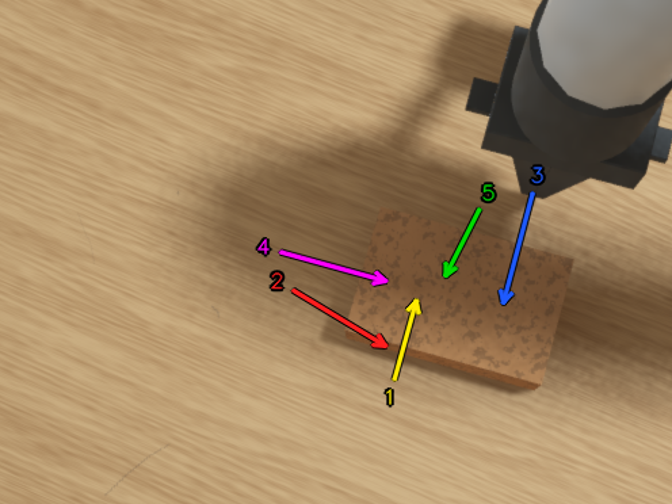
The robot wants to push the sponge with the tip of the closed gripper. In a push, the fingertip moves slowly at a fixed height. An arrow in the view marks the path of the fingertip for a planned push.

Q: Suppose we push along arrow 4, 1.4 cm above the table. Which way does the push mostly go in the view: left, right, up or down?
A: right

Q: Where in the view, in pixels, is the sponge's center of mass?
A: (458, 299)

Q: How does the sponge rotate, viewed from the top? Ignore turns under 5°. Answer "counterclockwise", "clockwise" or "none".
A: none
